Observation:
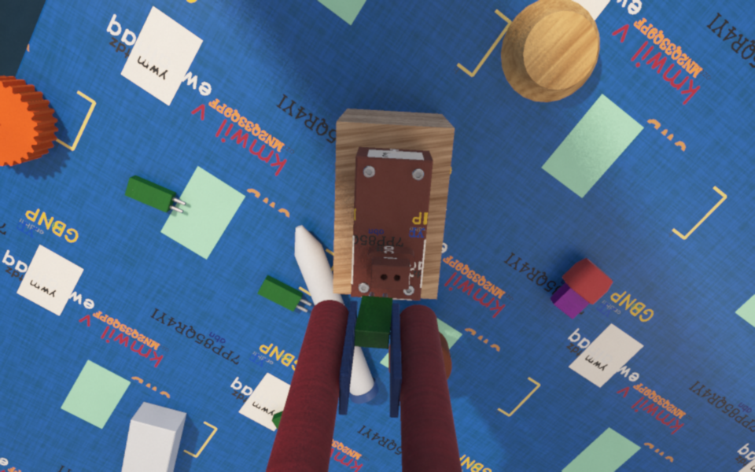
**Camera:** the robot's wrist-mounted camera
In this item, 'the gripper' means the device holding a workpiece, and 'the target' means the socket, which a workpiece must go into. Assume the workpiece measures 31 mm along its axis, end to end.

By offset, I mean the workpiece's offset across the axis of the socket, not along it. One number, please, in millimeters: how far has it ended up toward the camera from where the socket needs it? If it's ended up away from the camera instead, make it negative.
-4.3 mm

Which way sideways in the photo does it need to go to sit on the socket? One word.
right

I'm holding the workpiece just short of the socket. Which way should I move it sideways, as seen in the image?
Right.

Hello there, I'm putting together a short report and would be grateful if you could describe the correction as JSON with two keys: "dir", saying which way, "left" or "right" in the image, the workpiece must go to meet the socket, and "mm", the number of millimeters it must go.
{"dir": "right", "mm": 4.3}

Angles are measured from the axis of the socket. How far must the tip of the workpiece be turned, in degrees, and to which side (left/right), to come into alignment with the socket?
3 degrees, left

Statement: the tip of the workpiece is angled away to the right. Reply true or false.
true
